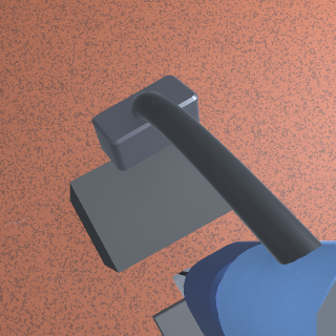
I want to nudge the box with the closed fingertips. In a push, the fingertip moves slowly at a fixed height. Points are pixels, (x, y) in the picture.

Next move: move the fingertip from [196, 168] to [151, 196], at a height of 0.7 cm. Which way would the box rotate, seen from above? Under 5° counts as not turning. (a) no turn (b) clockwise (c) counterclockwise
a
